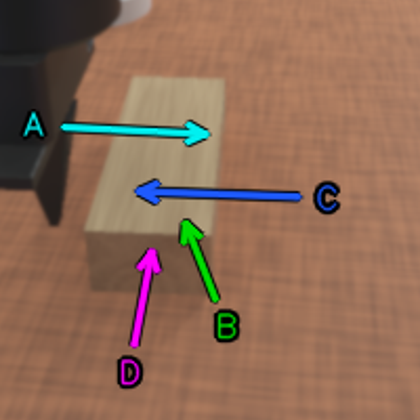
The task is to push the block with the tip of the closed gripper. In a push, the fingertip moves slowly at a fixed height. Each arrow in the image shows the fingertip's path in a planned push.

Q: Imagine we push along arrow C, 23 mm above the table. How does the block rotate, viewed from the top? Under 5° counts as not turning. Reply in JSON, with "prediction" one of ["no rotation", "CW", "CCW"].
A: {"prediction": "CW"}

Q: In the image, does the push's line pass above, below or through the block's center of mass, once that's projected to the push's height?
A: Below it

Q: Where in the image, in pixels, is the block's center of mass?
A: (166, 171)

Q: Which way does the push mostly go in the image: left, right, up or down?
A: left
